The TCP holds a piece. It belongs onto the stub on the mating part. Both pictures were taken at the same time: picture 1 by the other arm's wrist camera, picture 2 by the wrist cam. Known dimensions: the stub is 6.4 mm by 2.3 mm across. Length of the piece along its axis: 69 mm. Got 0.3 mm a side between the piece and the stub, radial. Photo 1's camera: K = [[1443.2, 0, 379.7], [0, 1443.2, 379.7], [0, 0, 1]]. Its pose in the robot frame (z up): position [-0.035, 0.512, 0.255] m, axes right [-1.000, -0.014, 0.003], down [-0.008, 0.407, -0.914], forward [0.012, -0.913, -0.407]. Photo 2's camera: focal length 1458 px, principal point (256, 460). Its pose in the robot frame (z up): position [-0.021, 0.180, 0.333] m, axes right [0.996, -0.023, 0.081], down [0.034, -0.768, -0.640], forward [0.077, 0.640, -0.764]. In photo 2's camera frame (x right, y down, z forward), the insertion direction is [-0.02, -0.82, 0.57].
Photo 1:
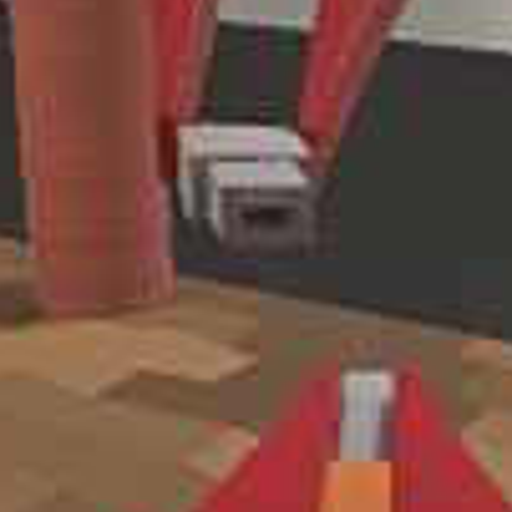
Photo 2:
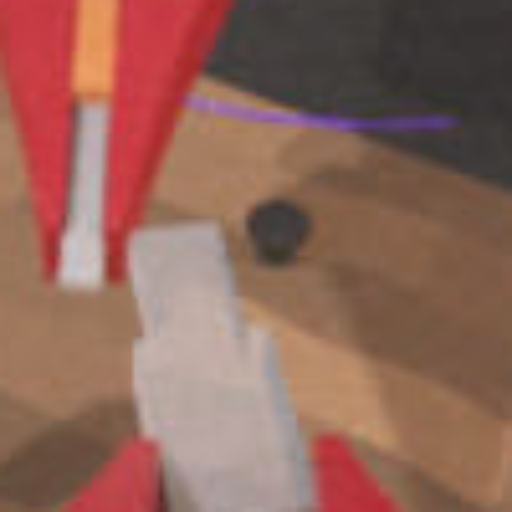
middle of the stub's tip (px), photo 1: (368, 380)
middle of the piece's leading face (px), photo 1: (266, 215)
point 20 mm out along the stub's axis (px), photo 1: (371, 334)
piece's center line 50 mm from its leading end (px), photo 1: (232, 155)
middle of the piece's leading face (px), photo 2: (173, 244)
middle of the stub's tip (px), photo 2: (80, 285)
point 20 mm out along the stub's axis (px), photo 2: (72, 391)
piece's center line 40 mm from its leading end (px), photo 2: (232, 486)
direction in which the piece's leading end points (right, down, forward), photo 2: [-0.21, -0.82, 0.53]
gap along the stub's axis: 9 mm
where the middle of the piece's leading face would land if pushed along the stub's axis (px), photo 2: (174, 197)
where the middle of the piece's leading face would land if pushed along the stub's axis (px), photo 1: (260, 231)
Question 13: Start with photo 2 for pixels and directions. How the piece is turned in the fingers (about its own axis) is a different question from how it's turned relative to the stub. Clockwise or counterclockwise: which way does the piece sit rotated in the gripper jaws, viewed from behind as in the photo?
Clockwise
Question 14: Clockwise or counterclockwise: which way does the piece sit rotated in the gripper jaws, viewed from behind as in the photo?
Clockwise
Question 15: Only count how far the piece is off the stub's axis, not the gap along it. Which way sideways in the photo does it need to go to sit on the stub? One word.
left
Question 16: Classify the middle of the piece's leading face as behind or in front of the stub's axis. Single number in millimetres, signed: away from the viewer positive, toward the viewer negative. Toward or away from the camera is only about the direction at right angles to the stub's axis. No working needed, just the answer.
-20
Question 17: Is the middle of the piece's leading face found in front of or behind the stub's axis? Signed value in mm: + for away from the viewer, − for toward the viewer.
-20
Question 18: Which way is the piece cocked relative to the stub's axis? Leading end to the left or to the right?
left
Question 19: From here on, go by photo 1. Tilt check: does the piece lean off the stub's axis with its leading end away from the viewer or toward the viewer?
toward
